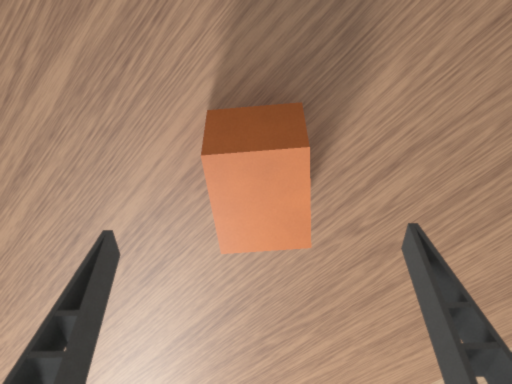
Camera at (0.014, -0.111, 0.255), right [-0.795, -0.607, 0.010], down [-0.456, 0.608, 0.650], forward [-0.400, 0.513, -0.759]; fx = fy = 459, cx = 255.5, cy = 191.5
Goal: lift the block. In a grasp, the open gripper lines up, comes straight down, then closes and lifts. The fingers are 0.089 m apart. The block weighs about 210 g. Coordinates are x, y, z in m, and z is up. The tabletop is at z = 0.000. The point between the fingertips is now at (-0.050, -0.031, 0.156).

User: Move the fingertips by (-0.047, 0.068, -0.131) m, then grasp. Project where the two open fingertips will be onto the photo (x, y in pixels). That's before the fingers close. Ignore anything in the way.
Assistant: (180, 181) and (319, 178)

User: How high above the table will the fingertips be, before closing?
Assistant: 0.026 m

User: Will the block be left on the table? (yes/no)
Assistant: no

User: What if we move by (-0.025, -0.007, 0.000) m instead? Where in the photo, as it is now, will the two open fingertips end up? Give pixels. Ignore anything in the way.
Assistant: (197, 263) and (472, 257)

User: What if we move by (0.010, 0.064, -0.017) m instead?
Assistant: (30, 289) and (253, 284)

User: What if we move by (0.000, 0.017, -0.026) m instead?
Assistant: (111, 216) and (350, 211)
